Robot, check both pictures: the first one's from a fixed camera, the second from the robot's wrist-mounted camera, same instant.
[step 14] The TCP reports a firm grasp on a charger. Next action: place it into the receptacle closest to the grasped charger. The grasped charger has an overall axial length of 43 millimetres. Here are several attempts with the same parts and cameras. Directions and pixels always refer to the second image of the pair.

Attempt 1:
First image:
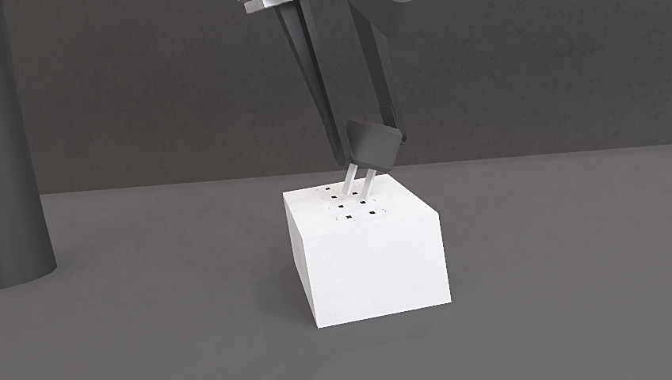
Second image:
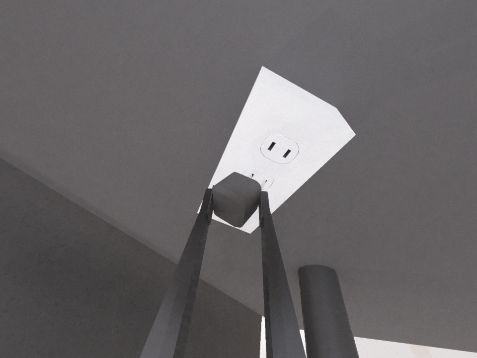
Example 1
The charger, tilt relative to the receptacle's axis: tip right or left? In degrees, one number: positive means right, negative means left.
+24
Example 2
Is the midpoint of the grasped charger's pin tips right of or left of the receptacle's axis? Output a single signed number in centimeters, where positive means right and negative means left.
0.0
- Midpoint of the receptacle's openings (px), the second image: (257, 179)
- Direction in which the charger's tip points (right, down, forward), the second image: [0.56, -0.44, 0.70]

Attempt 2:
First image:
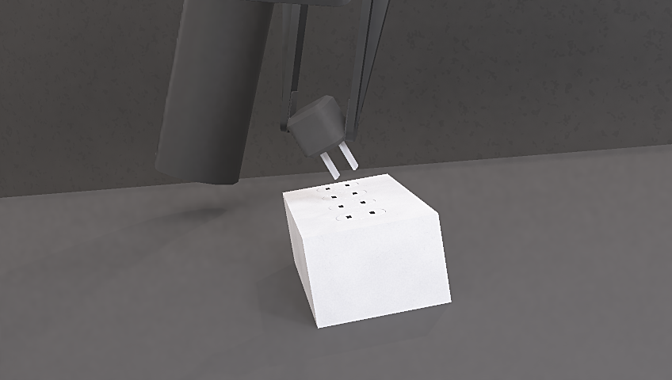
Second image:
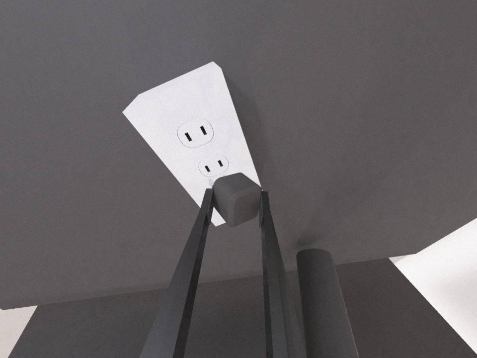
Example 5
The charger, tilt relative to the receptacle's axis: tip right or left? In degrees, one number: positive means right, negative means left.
-21
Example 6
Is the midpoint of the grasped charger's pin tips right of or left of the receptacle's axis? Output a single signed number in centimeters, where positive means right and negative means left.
0.0
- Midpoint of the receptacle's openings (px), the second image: (214, 166)
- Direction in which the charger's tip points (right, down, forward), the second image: [-0.55, -0.44, 0.71]

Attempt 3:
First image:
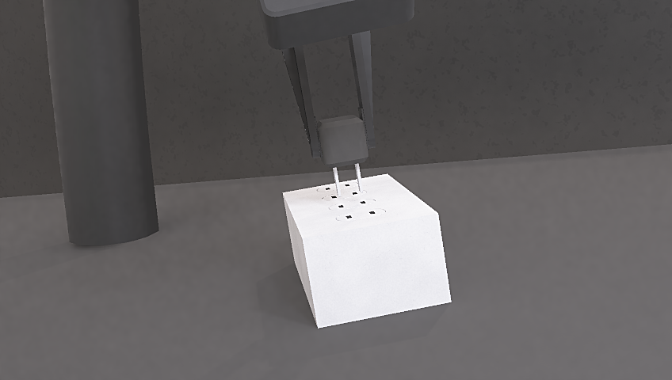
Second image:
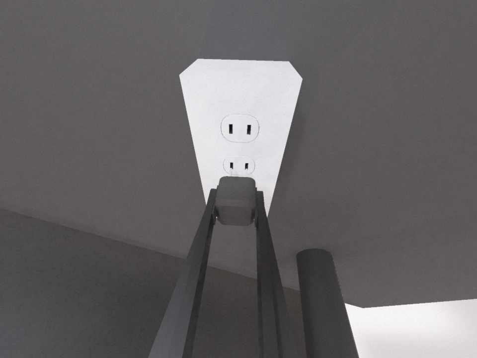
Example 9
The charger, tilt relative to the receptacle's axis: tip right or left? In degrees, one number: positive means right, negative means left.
0
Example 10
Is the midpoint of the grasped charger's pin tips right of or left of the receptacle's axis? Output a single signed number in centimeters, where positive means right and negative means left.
0.0
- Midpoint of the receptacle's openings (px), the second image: (239, 166)
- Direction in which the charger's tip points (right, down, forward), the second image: [0.05, -0.71, 0.71]

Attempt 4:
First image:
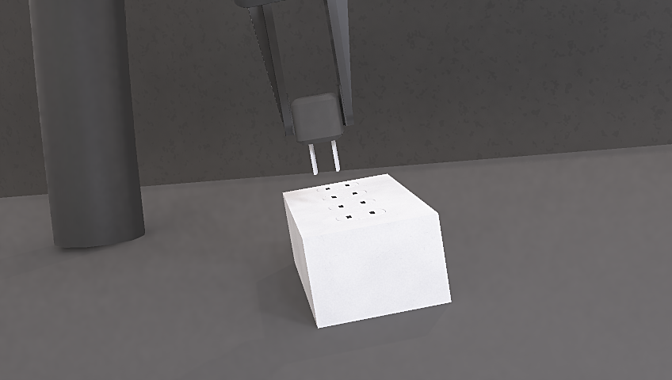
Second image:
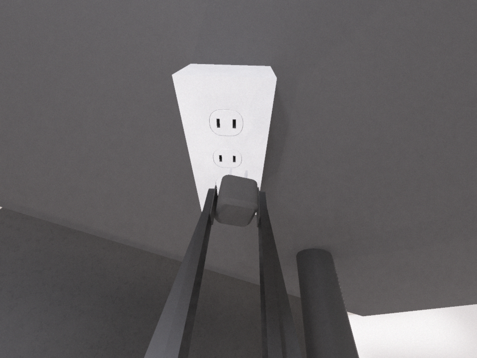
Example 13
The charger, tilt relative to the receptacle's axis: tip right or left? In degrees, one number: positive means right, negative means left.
-1
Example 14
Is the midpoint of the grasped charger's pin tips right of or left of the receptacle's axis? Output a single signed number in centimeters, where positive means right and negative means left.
+1.1
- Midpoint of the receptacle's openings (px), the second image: (227, 158)
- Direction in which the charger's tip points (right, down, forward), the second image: [0.05, -0.70, 0.72]

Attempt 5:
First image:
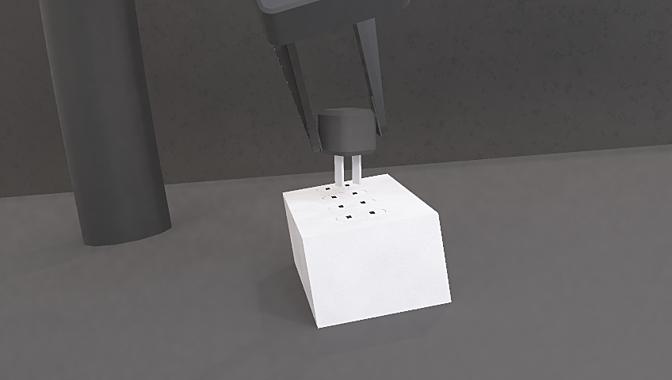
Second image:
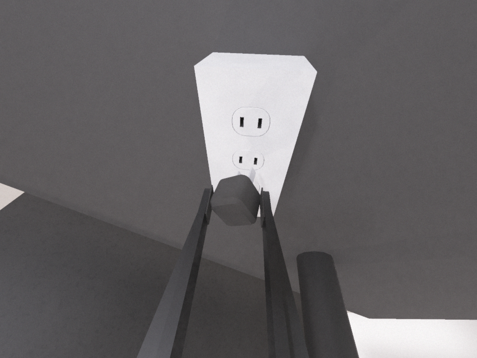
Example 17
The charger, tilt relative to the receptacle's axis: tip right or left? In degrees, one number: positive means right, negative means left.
+8
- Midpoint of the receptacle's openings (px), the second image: (248, 160)
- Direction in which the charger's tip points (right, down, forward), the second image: [0.26, -0.69, 0.68]
